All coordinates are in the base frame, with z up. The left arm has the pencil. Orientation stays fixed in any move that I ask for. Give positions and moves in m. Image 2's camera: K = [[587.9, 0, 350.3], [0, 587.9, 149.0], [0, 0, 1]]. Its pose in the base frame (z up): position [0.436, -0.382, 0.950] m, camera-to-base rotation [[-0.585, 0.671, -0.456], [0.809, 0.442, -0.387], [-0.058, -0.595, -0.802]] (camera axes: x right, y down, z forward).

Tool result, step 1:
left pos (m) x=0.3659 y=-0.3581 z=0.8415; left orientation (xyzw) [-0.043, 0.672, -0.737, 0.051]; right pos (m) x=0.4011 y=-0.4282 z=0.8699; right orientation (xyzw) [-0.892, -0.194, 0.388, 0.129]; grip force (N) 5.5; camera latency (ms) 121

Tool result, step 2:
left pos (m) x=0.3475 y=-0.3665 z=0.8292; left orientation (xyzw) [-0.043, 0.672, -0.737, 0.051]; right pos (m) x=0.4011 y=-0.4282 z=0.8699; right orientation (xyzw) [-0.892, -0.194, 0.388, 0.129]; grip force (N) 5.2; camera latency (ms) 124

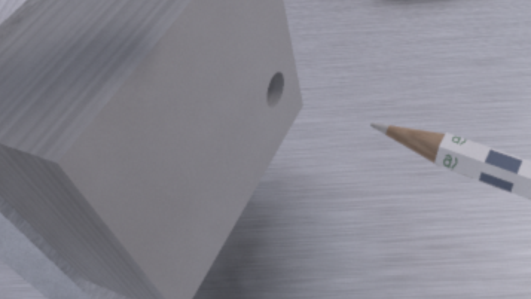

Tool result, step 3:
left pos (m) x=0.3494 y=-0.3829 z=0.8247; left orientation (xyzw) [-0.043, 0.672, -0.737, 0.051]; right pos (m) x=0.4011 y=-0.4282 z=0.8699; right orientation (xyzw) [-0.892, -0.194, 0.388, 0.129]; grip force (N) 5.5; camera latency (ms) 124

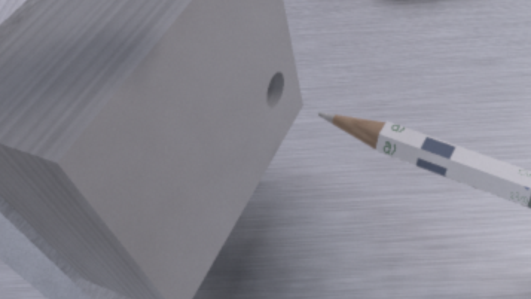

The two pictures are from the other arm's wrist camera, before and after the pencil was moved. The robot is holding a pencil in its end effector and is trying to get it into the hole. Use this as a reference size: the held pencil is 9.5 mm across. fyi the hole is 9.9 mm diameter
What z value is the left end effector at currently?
0.8247
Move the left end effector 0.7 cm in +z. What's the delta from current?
x=0.0000 y=0.0000 z=0.0070
